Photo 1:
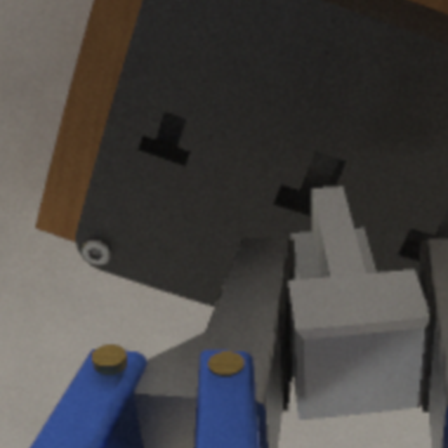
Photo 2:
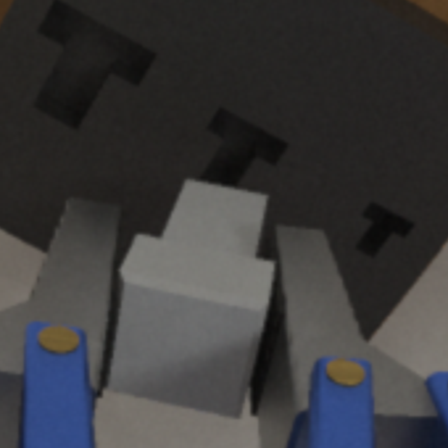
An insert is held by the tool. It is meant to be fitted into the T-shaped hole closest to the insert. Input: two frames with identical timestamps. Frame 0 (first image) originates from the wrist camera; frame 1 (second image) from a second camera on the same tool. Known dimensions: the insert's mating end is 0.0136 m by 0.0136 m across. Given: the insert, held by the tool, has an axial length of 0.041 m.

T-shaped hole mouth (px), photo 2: (234, 157)
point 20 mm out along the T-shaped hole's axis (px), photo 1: (319, 238)
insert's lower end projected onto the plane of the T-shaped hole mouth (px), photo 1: (325, 170)

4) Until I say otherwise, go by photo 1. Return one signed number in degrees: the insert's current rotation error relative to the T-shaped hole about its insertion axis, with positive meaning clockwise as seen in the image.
-20.9
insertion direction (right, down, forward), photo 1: [-0.02, -0.34, 0.94]
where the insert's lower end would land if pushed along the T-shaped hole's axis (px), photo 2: (222, 174)

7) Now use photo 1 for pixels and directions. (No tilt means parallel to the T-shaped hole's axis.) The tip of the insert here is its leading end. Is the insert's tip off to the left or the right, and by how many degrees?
The left, 6.3°

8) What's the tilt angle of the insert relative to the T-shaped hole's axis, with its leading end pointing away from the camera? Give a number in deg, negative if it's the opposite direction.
-3.8

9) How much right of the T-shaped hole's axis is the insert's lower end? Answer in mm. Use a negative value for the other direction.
2

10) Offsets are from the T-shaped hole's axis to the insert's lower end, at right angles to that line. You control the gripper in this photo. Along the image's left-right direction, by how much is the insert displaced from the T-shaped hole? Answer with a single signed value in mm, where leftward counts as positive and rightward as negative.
-2 mm
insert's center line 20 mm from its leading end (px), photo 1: (342, 285)

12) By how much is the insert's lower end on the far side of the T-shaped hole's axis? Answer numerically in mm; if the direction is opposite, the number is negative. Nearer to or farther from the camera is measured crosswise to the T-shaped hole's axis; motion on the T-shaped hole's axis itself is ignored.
-4

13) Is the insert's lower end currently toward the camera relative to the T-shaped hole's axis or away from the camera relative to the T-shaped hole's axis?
toward
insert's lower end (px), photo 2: (220, 223)
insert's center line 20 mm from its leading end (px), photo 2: (203, 277)
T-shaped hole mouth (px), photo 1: (318, 186)
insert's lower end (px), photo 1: (327, 217)
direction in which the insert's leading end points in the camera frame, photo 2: [0.18, -0.19, 0.97]
